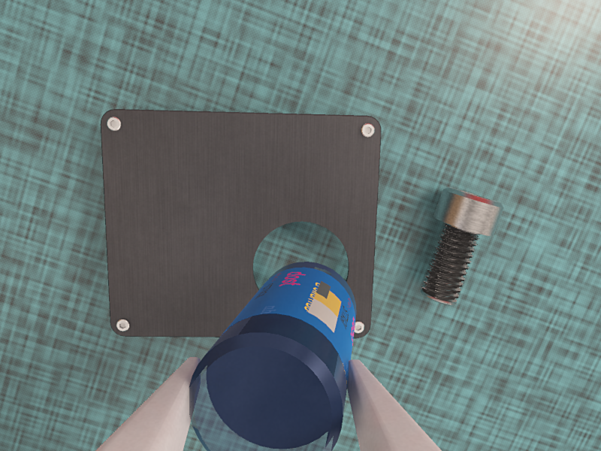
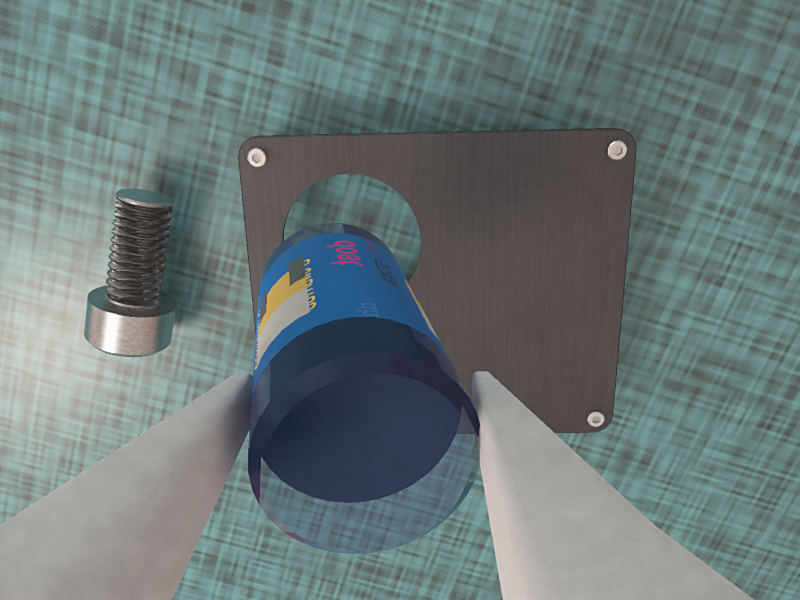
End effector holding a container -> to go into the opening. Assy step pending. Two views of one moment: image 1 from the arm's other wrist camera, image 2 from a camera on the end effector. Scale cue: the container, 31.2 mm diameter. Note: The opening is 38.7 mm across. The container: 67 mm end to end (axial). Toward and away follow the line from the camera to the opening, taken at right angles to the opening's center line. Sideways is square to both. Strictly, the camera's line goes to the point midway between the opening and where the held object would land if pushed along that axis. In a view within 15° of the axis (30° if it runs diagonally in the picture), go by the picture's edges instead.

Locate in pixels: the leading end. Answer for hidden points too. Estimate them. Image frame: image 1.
[307, 307]

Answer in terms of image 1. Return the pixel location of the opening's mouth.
[301, 268]

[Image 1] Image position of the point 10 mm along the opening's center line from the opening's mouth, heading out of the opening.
[302, 276]

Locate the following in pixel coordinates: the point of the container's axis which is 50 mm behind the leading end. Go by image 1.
[278, 375]

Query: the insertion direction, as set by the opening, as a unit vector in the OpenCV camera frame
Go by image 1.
[-0.04, -0.19, 0.98]

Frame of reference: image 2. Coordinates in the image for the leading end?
[331, 289]

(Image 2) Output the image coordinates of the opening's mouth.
[351, 243]

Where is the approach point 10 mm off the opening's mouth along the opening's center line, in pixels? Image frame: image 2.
[348, 253]

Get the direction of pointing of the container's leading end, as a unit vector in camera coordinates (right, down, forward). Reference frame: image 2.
[-0.17, -0.36, 0.92]

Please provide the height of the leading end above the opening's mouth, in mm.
43.0 mm

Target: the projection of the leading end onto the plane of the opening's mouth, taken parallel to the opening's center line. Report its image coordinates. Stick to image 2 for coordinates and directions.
[349, 241]

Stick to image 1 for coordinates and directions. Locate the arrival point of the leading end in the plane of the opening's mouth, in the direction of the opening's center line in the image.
[302, 270]

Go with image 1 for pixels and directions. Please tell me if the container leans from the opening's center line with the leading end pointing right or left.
Right

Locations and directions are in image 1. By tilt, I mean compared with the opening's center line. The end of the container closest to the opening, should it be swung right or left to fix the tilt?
It should be swung left.

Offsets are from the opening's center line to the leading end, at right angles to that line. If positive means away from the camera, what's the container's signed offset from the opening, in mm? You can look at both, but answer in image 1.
+0.7 mm

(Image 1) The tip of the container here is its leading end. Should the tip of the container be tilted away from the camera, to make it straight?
No

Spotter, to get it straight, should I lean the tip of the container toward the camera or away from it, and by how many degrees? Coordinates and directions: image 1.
Toward the camera, 4°

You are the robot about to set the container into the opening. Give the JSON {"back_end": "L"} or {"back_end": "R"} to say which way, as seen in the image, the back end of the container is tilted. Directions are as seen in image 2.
{"back_end": "R"}

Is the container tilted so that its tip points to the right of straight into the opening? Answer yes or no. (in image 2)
no

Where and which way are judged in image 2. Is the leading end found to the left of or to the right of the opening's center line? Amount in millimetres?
Left, 0.7 mm

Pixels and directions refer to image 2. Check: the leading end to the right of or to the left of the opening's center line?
Left
